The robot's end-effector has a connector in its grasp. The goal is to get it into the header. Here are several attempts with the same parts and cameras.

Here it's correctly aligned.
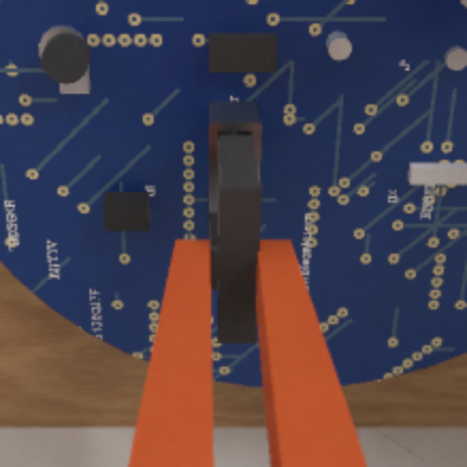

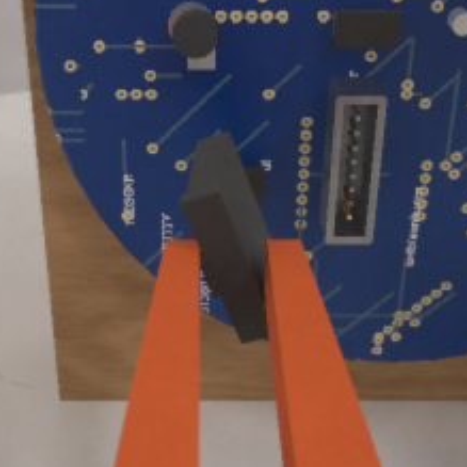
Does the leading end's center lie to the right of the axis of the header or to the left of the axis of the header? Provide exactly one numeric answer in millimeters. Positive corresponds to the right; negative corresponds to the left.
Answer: -18.4
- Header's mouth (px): (355, 173)
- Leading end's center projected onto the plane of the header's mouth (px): (237, 179)

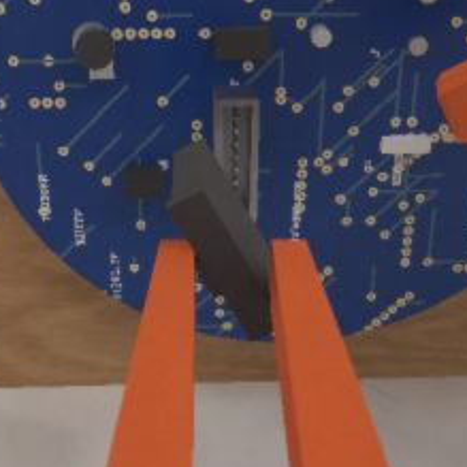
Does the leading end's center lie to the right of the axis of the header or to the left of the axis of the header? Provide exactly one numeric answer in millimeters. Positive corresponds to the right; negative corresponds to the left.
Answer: -3.0
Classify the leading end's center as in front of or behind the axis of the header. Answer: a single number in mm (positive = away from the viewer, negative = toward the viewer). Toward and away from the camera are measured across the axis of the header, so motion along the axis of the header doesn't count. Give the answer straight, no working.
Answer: -6.1
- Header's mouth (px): (236, 166)
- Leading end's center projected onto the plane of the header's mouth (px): (214, 139)

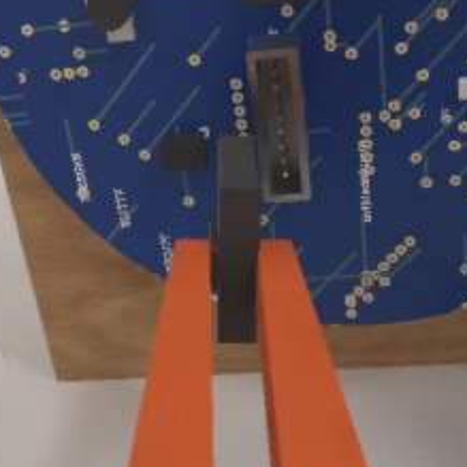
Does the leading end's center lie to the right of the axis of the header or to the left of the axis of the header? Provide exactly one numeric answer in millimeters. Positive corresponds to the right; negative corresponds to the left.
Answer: -5.1
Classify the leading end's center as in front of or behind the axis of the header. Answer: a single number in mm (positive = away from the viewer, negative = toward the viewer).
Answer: 9.0
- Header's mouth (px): (279, 128)
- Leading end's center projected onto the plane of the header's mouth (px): (240, 174)

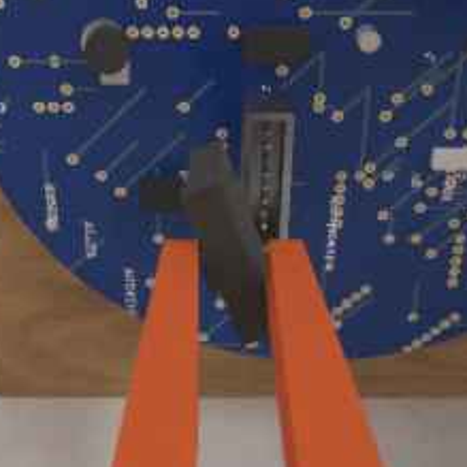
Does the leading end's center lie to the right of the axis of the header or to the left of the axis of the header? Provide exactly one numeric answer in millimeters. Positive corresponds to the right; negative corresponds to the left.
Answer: -5.7
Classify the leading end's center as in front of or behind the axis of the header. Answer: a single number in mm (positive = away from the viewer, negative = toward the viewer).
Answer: -1.1
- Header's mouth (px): (266, 185)
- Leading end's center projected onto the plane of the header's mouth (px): (231, 183)

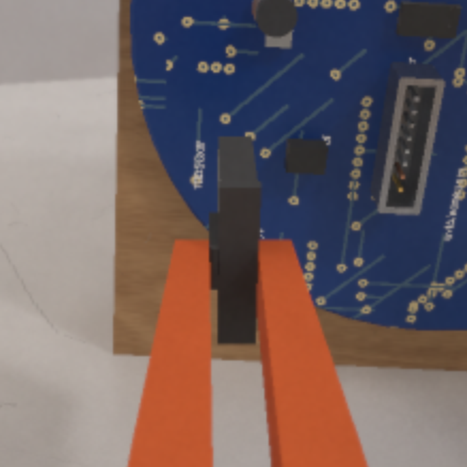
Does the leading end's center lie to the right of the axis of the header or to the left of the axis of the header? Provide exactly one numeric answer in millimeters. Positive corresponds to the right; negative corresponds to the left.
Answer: -30.2
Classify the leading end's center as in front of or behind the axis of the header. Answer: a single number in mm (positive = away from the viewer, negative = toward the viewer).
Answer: -10.8
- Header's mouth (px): (410, 148)
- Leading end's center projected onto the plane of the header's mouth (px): (229, 145)

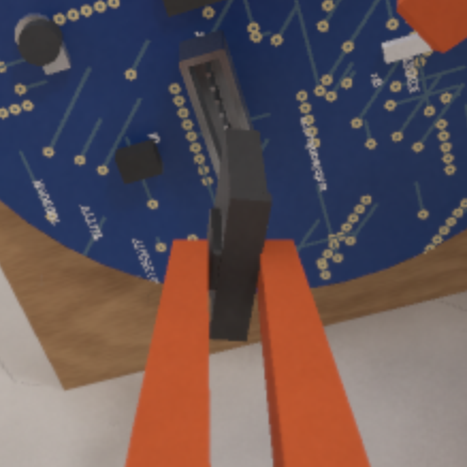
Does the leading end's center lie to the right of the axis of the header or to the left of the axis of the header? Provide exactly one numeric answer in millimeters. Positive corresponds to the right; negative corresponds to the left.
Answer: 0.6
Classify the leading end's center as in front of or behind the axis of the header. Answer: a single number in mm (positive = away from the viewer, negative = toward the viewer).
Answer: 2.9
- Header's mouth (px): (223, 125)
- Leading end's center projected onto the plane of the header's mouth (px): (228, 140)

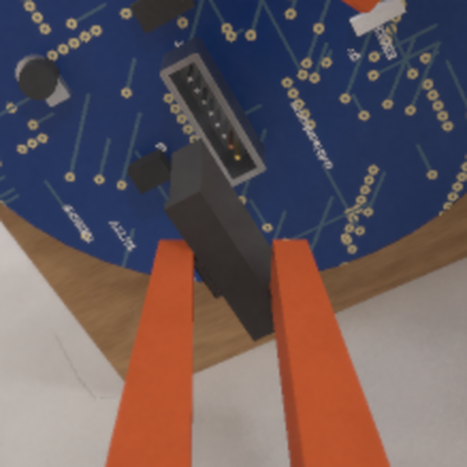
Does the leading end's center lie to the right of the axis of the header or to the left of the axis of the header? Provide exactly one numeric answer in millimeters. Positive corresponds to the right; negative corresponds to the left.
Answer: 2.4
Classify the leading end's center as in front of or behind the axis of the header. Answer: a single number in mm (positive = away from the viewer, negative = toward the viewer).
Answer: 1.1
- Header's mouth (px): (214, 122)
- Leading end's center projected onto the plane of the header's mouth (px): (227, 129)
